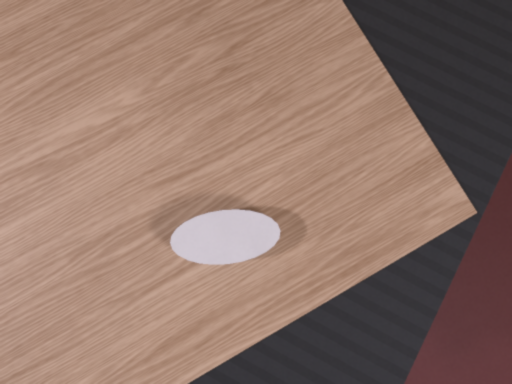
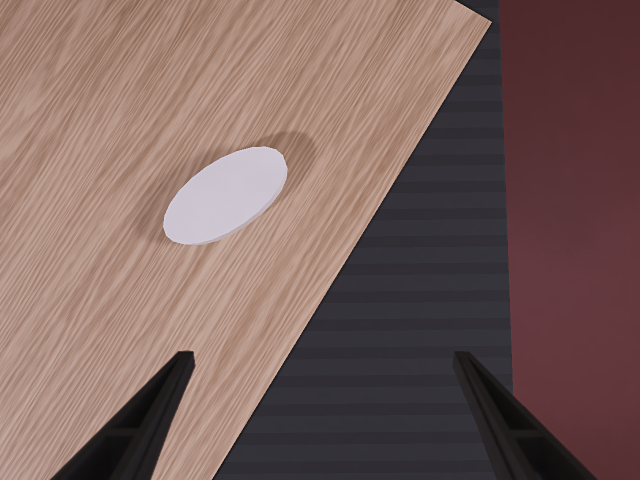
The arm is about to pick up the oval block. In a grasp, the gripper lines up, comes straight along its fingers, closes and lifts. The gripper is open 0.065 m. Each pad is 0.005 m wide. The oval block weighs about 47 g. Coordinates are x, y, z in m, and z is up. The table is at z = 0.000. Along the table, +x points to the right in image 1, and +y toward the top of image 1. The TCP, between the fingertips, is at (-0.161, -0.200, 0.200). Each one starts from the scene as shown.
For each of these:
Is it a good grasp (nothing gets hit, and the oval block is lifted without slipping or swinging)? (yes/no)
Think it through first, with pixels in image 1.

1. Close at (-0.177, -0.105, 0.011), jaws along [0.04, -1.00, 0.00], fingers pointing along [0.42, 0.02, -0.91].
Open fingertips: (232, 199) and (235, 274)
Their height above the table: 0.011 m
Way in: clear.
The fingers overlap it by 0.006 m from their tips.
Width at the pads: 0.045 m
Once gripped, the pads press on it about 5° from head-on.
Weight: about 47 g
Center of mass: (226, 236)
The pads can hold that.
Answer: yes

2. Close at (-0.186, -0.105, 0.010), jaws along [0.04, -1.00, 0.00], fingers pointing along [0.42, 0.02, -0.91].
Open fingertips: (223, 199) and (225, 274)
Their height above the table: 0.010 m
Way in: clear.
The fingers overlap it by 0.006 m from their tips.
Width at the pads: 0.045 m
Once gripped, the pads press on it head-on.
Weight: about 47 g
Center of mass: (226, 236)
The pads can hold that.
Answer: yes

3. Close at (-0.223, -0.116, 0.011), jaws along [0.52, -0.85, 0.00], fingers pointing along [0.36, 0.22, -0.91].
Open fingertips: (162, 216) and (199, 281)
Their height above the table: 0.011 m
Way in: clear.
The fingers overlap it by 0.005 m from their tips.
They meet a corner or a slope.
That's too steep for friction to hold.
Answer: no

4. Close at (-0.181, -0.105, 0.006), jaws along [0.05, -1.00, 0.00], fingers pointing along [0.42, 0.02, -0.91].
Open fingertips: (228, 199) and (231, 273)
Their height above the table: 0.006 m
Way in: clear.
The fingers overlap it by 0.011 m from their tips.
Width at the pads: 0.045 m
Once gripped, the pads press on it head-on.
Weight: about 47 g
Center of mass: (226, 236)
The pads can hold that.
Answer: yes

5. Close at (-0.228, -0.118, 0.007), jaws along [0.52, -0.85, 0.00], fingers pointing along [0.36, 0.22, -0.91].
Open fingertips: (158, 219) and (195, 283)
Their height above the table: 0.007 m
Way in: clear.
The fingers overlap it by 0.007 m from their tips.
They only catch its edge, so the first finger pushes it aside.
Answer: no

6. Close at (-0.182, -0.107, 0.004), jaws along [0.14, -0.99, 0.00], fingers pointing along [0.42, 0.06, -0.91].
Open fingertips: (225, 202) and (234, 275)
Their height above the table: 0.004 m
Way in: clear.
The fingers overlap it by 0.014 m from their tips.
Width at the pads: 0.045 m
Once gripped, the pads press on it head-on.
Weight: about 47 g
Center of mass: (226, 236)
The pads can hold that.
Answer: yes

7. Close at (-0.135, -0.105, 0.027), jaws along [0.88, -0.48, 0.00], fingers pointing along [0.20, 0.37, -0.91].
Open fingertips: (249, 217) and (318, 256)
Their height above the table: 0.027 m
Way in: clear.
Between the pads: nothing. They close 0.012 m short of it.
Answer: no

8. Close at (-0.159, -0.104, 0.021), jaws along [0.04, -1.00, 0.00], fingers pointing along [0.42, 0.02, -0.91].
Open fingertips: (253, 196) and (256, 274)
Their height above the table: 0.021 m
Way in: clear.
Between the pads: nothing. They close 0.005 m short of it.
Answer: no
